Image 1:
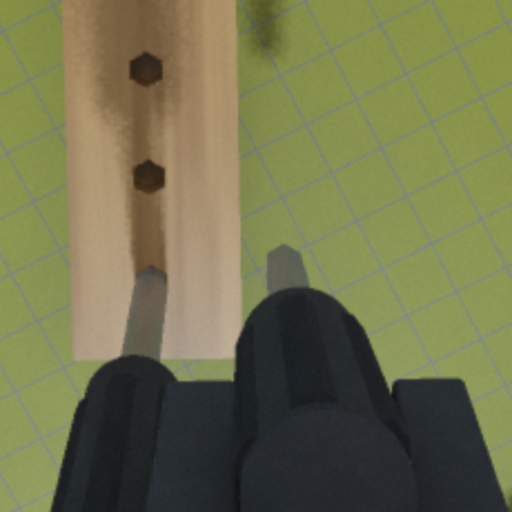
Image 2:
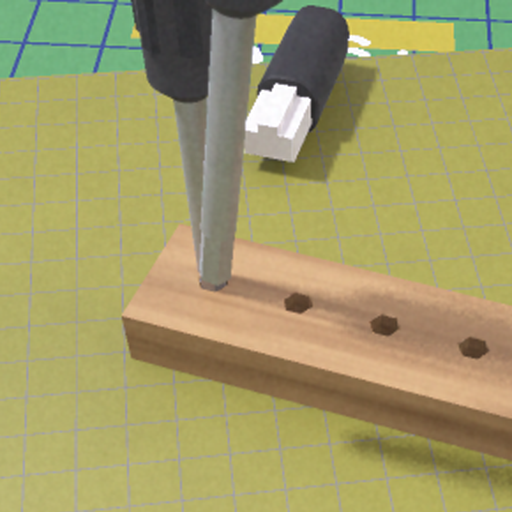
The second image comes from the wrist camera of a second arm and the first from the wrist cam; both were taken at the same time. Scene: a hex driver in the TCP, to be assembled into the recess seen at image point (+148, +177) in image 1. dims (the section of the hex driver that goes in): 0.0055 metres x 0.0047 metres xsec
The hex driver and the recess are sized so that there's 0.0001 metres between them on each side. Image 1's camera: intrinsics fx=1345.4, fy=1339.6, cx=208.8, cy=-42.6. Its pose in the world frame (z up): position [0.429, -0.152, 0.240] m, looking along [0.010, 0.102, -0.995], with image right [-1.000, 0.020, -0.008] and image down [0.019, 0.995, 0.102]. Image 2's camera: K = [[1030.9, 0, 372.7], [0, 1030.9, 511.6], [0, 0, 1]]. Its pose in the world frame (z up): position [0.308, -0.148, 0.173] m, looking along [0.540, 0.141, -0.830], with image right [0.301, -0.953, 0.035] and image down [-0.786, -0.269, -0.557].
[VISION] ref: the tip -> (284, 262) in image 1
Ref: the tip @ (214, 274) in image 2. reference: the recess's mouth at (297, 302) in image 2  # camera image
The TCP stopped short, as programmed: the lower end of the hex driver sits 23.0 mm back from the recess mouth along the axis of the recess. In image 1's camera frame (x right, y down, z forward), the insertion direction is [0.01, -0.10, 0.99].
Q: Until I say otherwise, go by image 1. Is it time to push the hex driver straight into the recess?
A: Not yet. Swing the hex driver's rear end 9° farther from the camera, pivoting on its tip. Move the hex driver 20 mm left and 6 mm closer to the camera. Then slide it straight in.
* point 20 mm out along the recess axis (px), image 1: (141, 214)
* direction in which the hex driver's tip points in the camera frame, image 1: [0.02, 0.05, 1.00]
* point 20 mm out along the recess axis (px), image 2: (294, 219)
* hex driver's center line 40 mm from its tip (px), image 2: (231, 56)
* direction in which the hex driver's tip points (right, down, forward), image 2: [-0.18, 0.52, 0.84]
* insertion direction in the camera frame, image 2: [-0.03, 0.56, 0.83]
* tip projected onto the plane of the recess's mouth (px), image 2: (226, 369)
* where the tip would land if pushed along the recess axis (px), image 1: (277, 214)
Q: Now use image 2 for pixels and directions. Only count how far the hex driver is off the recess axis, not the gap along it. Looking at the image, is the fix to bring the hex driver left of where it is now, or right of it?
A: The fix is to bring it right.
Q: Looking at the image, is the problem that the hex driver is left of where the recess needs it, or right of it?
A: It's left of it.
